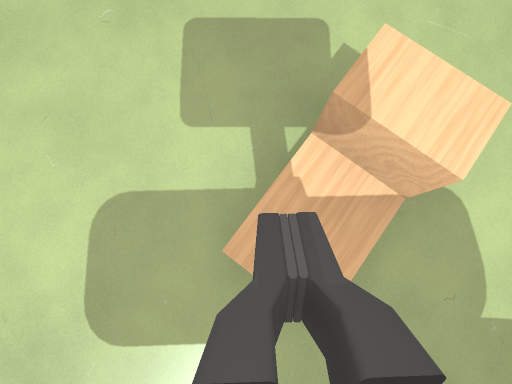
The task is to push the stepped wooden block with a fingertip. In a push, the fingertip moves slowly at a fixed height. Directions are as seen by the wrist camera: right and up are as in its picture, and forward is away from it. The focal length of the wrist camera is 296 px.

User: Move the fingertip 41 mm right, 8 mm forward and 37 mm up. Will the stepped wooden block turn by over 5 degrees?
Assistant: No.
